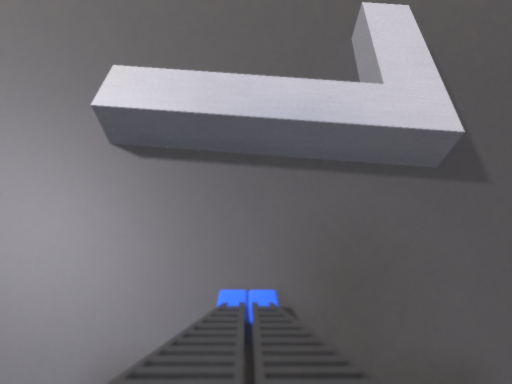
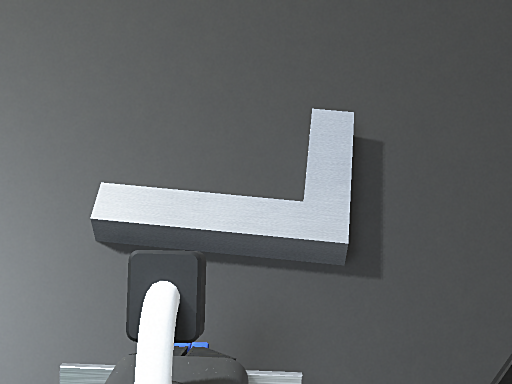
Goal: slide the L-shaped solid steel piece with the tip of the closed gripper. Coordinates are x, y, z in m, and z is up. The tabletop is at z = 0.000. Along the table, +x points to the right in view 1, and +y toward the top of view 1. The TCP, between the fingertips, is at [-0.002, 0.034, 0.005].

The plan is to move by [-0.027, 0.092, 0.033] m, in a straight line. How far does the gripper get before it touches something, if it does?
All the way

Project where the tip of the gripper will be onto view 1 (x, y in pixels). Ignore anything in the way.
[187, 54]

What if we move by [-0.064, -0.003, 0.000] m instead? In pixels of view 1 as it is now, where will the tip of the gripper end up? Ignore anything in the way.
[55, 309]

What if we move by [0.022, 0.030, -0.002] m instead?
[303, 225]
